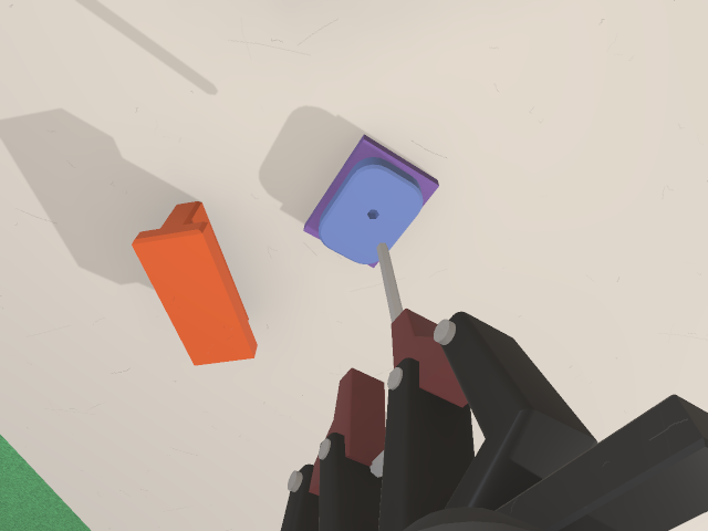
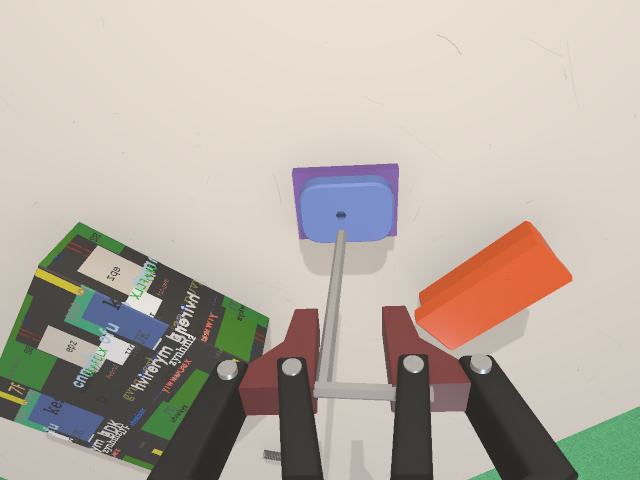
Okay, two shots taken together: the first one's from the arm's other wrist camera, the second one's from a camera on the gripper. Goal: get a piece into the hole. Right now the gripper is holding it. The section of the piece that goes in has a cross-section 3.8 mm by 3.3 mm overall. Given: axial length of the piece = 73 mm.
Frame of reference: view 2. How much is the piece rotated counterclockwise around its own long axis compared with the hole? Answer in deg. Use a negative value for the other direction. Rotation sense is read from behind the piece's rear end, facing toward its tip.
0
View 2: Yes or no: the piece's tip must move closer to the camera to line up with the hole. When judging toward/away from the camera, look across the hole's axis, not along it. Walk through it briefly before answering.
View 2: tip at (341, 233), hole at (341, 215)
View 1: tip at (382, 246), hole at (373, 214)
Let g be the gap along the axis, d the offset away from view 2's camera, and s the offset to the right in view 2
s ≈ 0.3 mm
In view 2 it looks 6.6 mm out along the axis: 0.52 g + 0.86 d = 6.6
In view 1 it looks 10.8 mm out along the axis: 0.48 g - 0.54 d + 0.69 s = 10.8
Solving: g = 18.3 mm, d = -3.4 mm
Answer: No
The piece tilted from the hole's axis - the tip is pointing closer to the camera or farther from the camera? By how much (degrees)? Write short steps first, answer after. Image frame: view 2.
If it were straight, the piece would be seen about 33° from end-on
It's seen about 31° from end-on
Its rear end leans 33 - 31 = 2° closer to the camera, so its tip points farther from the camera
Answer: Farther, 2 degrees
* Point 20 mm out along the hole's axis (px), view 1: (374, 244)
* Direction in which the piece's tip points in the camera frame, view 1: [-0.07, -0.54, 0.84]
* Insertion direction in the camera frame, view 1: [0.01, -0.56, 0.83]
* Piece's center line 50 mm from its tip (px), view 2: (330, 326)
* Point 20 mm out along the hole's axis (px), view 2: (341, 243)
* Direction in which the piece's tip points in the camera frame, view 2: [0.10, -0.51, 0.86]
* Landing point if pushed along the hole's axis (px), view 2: (341, 208)
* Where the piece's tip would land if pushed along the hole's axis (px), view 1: (380, 219)
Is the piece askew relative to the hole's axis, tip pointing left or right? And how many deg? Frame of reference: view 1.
Left, 4 degrees
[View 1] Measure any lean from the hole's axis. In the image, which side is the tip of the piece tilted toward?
Left
